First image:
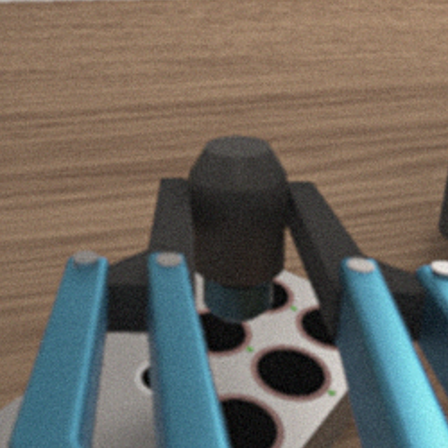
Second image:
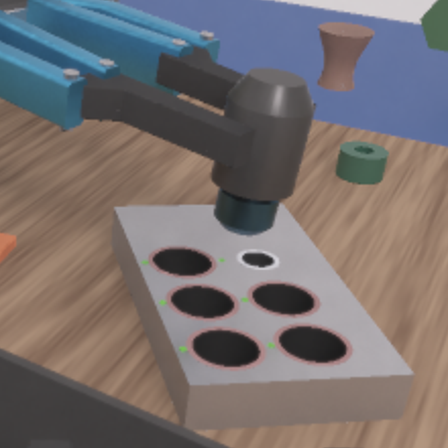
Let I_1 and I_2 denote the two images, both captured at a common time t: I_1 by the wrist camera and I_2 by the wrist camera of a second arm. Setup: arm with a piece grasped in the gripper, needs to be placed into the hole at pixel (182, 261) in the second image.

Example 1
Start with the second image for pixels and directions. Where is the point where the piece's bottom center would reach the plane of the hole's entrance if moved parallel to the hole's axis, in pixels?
[232, 283]

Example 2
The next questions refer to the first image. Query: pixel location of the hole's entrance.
[239, 426]

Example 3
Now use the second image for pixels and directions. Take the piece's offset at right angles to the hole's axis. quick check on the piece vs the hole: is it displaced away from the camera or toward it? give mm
toward the camera, 10.5 mm

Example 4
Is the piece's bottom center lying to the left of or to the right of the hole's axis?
Right

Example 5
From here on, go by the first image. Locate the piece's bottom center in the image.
[236, 308]

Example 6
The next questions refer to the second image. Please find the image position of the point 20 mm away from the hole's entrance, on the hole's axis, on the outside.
[189, 204]

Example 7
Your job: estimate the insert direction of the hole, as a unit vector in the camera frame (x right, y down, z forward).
[-0.05, 0.84, 0.54]

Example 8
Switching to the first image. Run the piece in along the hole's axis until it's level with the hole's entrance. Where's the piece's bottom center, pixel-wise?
[232, 370]

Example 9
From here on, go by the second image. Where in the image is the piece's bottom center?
[241, 226]

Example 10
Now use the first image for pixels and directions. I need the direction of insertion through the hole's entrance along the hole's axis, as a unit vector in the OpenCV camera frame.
[-0.02, 0.94, 0.33]

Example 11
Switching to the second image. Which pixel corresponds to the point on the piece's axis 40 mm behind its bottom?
[272, 96]

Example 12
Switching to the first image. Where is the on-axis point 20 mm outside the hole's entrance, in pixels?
[244, 360]

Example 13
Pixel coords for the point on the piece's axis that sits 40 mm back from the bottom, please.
[237, 166]

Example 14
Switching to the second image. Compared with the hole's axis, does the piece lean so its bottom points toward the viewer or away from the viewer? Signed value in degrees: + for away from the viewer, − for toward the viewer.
-0.8

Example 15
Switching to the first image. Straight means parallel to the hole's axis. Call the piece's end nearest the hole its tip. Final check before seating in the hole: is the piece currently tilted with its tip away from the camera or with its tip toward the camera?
It is tilted with its tip 2.8° toward the camera.

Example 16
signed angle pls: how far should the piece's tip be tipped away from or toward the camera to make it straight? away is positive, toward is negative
+2.8°

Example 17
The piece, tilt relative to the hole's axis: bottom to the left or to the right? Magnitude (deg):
Right, 3.4 degrees

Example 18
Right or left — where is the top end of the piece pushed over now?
It is pushed over to the left.
